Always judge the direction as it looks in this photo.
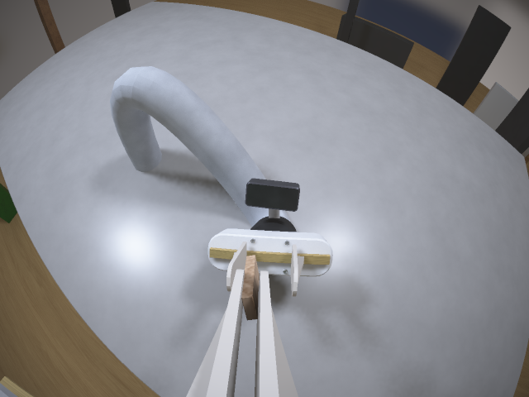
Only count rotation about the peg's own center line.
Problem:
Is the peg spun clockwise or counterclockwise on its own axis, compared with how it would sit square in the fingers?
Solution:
Counterclockwise
